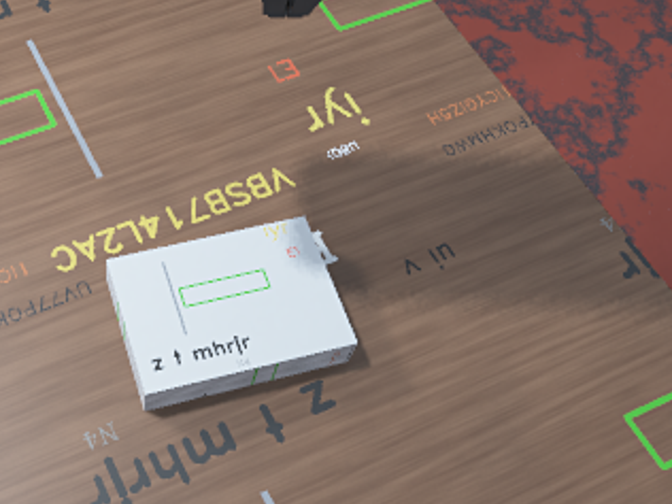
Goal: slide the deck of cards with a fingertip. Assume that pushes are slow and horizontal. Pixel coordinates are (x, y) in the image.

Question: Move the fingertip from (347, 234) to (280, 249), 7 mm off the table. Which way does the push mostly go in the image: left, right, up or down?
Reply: left

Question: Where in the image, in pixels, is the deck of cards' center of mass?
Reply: (227, 310)

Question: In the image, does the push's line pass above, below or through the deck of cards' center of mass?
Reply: Above it

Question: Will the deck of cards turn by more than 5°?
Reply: Yes
